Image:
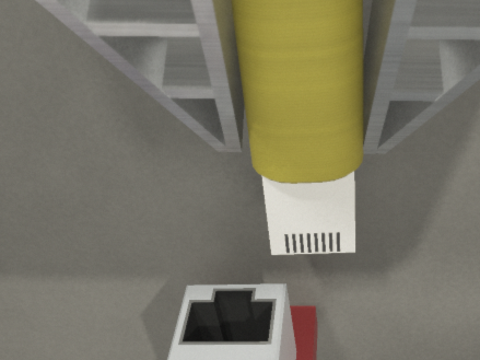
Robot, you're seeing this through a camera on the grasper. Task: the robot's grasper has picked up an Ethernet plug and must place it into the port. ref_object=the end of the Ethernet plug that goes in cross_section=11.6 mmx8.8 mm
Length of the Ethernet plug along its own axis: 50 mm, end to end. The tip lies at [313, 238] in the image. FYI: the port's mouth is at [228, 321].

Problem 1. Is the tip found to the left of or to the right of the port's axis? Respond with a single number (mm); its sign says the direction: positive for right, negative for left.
+13.9
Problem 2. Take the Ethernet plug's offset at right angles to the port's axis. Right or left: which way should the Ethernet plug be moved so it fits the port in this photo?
left
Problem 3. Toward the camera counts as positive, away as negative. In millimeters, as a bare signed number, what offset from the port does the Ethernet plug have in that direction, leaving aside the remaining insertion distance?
-4.6
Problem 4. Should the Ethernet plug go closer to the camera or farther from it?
Closer
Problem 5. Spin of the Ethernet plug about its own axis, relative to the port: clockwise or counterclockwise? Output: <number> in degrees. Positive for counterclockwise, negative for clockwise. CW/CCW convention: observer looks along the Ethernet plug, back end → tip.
+2
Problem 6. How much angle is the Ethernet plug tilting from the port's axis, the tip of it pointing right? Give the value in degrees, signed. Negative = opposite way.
-2
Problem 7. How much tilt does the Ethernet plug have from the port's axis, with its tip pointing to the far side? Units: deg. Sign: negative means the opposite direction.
-1
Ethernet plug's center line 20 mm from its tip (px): [305, 118]
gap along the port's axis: 8.7 mm
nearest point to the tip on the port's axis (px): [218, 279]
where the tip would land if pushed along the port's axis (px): [317, 280]
